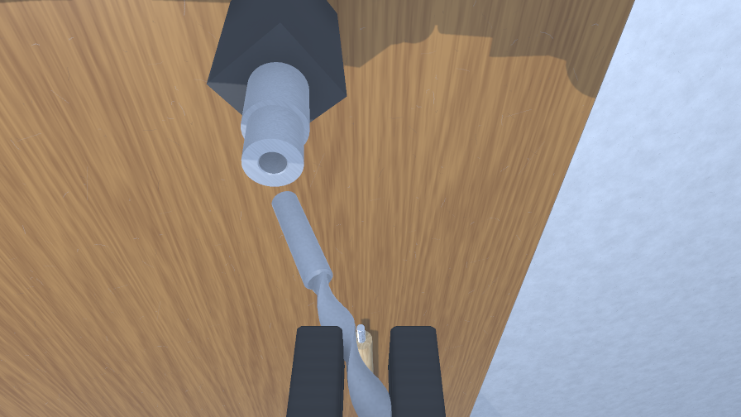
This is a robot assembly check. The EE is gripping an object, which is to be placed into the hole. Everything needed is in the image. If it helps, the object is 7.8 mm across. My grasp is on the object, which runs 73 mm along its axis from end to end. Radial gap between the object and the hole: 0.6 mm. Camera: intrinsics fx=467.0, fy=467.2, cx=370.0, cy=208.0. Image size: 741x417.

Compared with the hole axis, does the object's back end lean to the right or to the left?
Right
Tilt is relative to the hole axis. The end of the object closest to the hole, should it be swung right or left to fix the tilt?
It should be swung right.
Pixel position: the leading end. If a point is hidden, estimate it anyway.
(283, 199)
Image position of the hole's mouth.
(272, 163)
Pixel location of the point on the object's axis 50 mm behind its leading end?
(344, 338)
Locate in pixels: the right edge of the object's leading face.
(293, 198)
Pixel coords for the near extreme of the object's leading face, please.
(284, 191)
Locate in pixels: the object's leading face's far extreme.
(283, 207)
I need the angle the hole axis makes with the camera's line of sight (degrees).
39 degrees
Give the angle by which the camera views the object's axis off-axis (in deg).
44 degrees
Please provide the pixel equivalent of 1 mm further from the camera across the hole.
2.4
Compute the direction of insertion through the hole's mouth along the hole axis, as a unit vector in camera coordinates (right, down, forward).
[-0.10, -0.70, 0.71]
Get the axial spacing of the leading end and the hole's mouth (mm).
17.3 mm
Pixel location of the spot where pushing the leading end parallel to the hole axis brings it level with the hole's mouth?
(285, 163)
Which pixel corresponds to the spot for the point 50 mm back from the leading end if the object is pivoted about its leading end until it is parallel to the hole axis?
(276, 353)
